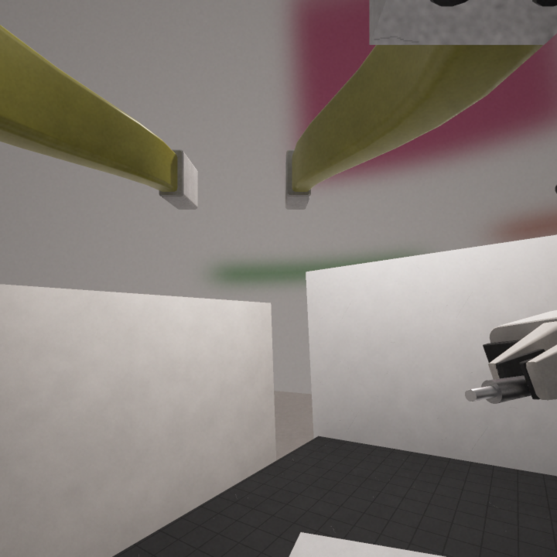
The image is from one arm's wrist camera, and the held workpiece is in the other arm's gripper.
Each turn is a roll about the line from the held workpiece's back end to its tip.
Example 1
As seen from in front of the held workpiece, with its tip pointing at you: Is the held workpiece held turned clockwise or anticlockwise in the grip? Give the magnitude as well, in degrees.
15.6° anticlockwise
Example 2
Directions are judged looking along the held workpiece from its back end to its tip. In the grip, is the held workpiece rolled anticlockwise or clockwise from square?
clockwise
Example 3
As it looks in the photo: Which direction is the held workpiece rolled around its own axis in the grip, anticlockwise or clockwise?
anticlockwise
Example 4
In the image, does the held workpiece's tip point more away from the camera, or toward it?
toward
